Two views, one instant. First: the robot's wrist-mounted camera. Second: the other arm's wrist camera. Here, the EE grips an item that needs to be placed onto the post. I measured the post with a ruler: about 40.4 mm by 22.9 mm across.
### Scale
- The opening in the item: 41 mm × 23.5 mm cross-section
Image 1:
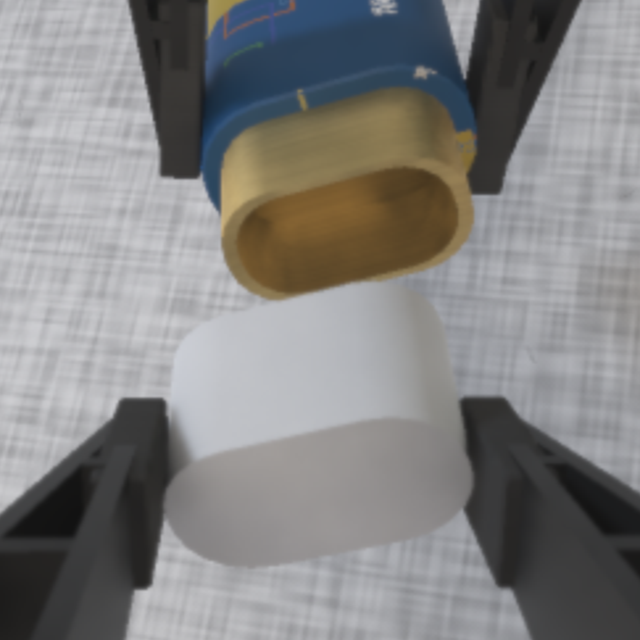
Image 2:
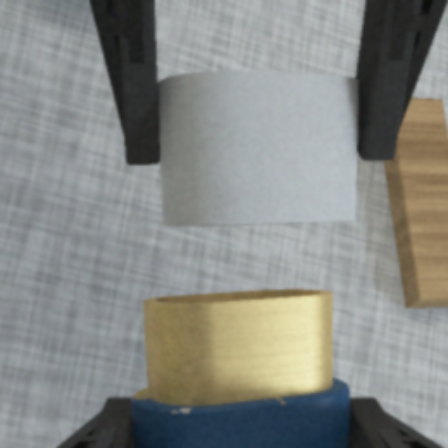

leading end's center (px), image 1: (308,359)
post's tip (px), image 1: (346,233)
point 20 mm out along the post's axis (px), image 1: (356,317)
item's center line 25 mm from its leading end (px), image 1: (315,476)
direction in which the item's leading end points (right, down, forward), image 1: [-0.01, -0.69, 0.72]
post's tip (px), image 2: (239,295)
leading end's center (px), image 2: (259,223)
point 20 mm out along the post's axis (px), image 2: (236,197)
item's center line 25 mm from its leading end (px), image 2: (259,103)
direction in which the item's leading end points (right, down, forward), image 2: [0.02, 0.97, 0.25]
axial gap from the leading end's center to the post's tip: 14.9 mm
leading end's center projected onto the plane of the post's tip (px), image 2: (260,290)
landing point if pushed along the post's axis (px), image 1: (304,297)

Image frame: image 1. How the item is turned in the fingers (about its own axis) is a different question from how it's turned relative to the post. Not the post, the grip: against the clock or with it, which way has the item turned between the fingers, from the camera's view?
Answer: against

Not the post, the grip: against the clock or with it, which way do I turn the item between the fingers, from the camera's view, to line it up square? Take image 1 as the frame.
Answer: with

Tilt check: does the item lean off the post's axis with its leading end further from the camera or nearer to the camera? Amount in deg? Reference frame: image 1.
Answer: further, 2°

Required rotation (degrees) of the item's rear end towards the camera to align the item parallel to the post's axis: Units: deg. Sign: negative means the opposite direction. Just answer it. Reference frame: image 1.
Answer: -2

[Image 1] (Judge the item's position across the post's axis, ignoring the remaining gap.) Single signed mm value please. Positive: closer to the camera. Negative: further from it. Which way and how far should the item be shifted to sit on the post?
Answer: 12.7

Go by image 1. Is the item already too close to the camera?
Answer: No

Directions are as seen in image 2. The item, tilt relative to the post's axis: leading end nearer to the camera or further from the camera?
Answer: further

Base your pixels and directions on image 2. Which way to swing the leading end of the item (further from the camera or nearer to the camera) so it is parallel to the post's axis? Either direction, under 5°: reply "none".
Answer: none
